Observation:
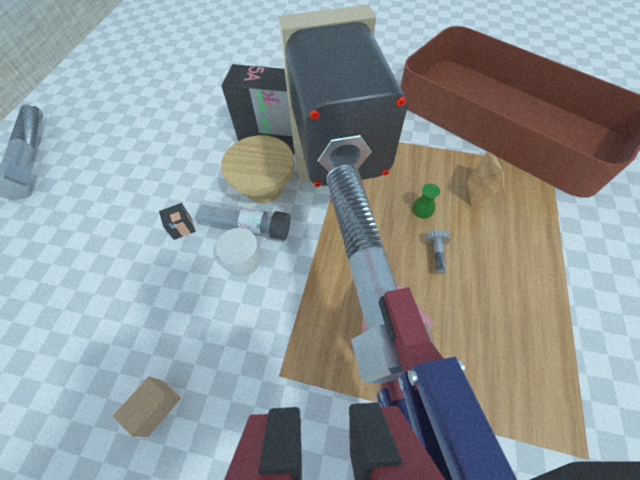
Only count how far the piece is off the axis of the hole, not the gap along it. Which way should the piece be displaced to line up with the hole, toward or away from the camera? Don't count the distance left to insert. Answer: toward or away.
away

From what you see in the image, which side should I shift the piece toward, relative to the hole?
The right

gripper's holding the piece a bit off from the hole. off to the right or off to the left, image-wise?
to the left
